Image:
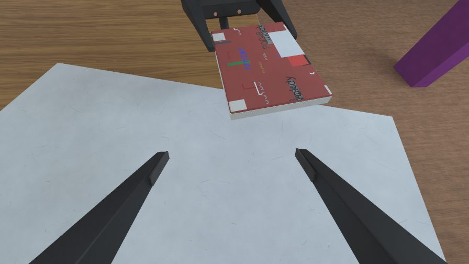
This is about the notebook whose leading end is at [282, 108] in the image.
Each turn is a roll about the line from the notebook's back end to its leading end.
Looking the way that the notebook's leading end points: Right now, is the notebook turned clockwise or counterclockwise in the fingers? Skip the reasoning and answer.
clockwise
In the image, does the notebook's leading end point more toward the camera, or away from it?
toward
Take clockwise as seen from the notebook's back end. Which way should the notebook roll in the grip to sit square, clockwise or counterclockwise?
counterclockwise
